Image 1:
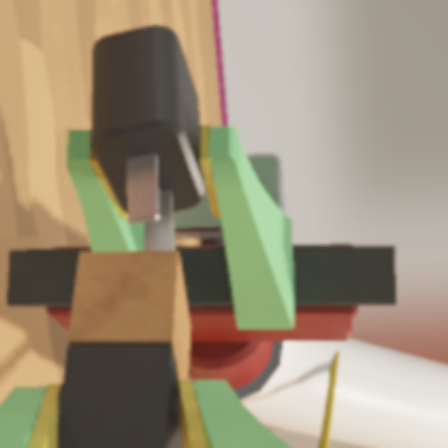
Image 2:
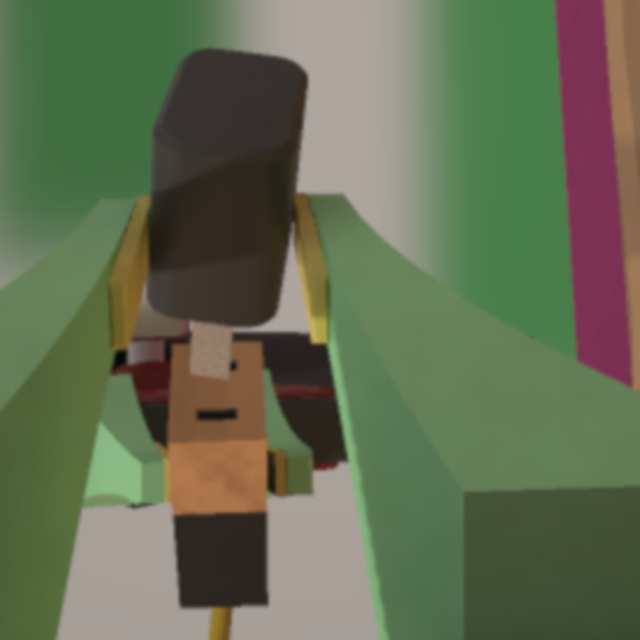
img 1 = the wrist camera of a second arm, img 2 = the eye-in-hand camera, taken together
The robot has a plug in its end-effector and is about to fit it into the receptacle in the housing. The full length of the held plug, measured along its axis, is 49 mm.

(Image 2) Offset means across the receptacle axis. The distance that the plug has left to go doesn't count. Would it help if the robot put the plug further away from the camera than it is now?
Yes
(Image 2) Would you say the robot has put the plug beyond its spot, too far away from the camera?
No
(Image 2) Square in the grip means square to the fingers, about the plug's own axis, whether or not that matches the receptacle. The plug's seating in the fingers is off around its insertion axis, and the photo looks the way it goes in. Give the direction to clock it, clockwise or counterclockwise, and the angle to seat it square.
counterclockwise, 8.8°
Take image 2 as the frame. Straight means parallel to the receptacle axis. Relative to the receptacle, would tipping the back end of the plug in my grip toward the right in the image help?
No
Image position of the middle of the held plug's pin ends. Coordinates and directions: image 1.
x=151, y=238
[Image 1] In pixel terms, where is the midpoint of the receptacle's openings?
x=137, y=291
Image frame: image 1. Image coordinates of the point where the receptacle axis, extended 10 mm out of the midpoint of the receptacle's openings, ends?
x=141, y=248
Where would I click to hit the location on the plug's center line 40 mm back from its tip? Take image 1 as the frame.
x=147, y=101
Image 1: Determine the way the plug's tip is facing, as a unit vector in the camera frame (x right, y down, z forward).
[0.04, 0.81, -0.58]
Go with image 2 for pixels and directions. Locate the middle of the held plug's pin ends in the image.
x=215, y=348
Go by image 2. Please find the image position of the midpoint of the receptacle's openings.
x=217, y=389
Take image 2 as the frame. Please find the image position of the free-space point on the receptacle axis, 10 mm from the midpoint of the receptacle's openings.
x=215, y=349
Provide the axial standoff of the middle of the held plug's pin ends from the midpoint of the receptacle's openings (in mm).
22.4 mm
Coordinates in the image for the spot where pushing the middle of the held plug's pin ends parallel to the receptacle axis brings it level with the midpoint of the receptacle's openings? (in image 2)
x=219, y=444
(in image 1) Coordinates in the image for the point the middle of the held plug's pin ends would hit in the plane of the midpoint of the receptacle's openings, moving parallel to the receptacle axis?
x=144, y=329
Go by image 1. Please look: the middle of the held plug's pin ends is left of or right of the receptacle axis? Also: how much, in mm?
right, 1.8 mm
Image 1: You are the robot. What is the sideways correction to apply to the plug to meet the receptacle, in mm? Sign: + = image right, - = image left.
-1.8 mm
